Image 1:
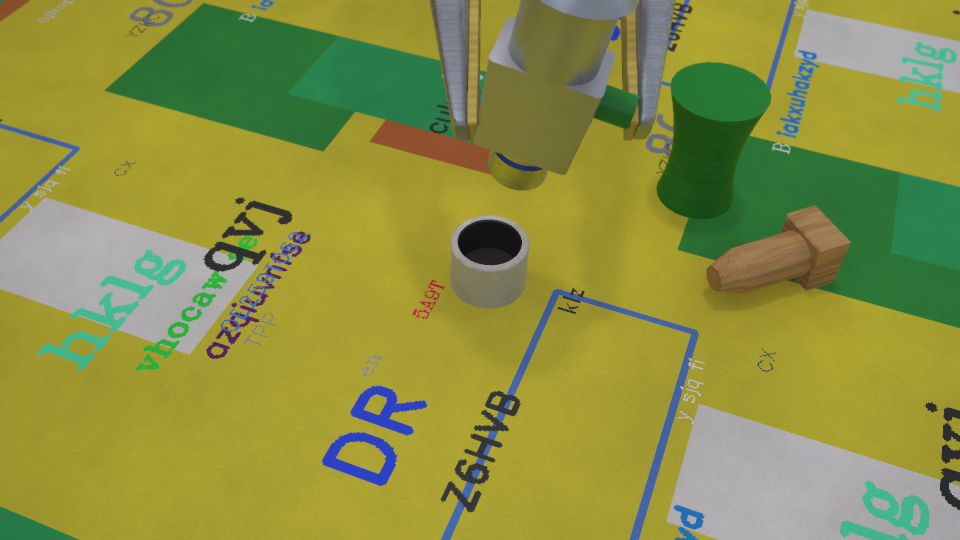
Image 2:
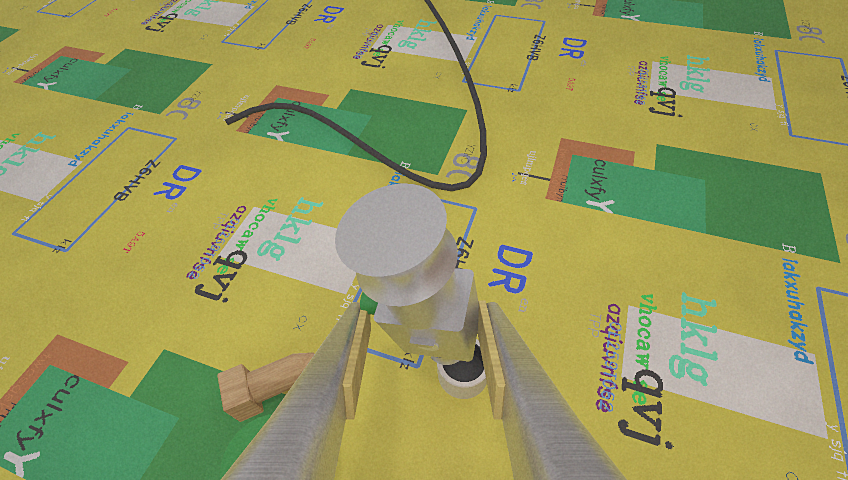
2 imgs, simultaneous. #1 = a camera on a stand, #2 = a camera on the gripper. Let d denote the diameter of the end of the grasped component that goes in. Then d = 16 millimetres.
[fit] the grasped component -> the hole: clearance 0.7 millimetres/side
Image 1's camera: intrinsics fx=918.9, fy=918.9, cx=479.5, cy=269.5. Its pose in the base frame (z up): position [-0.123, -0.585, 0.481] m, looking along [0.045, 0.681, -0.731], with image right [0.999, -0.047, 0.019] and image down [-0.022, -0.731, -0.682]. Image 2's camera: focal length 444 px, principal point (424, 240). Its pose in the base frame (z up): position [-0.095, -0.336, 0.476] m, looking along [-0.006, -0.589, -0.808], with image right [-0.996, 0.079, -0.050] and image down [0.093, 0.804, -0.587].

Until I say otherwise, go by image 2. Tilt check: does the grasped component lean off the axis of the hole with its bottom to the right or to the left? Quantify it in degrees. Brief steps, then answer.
Bottom at (448, 344)
50 mm back along its center line: (412, 273)
If it were straight, that would be at (447, 273)
The difference has a component of 34.6 px to the left
At about 3.58 px/mm, that's 34.6 / 3.58 = 9.7 mm
Its rear end leans asin(9.7 / 50) = 11° that way, so its bottom points to the right
Answer: right, 11°
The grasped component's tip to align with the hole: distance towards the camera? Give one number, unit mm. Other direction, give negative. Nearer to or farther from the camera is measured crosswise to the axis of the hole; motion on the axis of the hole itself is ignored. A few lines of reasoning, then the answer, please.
Image 2: bottom at (448, 344), hole at (463, 360)
Image 1: bottom at (516, 170), hole at (489, 241)
Let g be the gap along the axis, d the offset away from image 2's camera, and s the offset to the right in image 2
s ≈ -6.2 mm
In image 2 it looks 5.0 mm out along the axis: 0.36 g + 0.93 d + 0.04 s = 5.0
In image 1 it looks 19.2 mm out along the axis: 0.71 g - 0.71 d + 0.04 s = 19.2
Solving: g = 23.8 mm, d = -3.6 mm
Answer: -3.6
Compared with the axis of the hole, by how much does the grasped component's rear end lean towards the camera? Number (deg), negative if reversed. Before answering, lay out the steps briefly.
Bottom at (448, 344)
50 mm back along its center line: (412, 273)
If it were straight, that would be at (447, 273)
The difference has a component of 0.8 px further from the camera
At about 3.07 px/mm, that's 0.8 / 3.07 = 0.3 mm
Its rear end leans asin(0.3 / 50) = 0° that way
Answer: 0
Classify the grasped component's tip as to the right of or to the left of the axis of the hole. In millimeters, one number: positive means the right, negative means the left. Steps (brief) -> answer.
Bottom at (448, 344), hole at (463, 360)
Gap along the axis ≈ 24.0 mm
Pushed straight in, it lands at (448, 367)
Its miss has a component of 15.0 px to the left
Scale that way ≈ 2.43 px/mm
Offset = 15.0 / 2.43 = 6.2 mm
Answer: -6.2
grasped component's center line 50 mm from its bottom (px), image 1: (569, 9)
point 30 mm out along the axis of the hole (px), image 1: (492, 160)
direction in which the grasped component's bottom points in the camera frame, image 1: [-0.21, 0.65, 0.73]
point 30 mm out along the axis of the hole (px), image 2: (465, 329)
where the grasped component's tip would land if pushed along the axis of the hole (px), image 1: (512, 234)
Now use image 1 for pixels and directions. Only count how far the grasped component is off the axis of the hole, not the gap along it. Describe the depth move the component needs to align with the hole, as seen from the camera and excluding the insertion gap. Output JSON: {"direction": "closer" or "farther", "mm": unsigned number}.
{"direction": "closer", "mm": 3.2}
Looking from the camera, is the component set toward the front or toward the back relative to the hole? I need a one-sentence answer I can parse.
It is set toward the back.
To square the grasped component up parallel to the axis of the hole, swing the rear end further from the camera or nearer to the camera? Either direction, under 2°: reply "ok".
ok
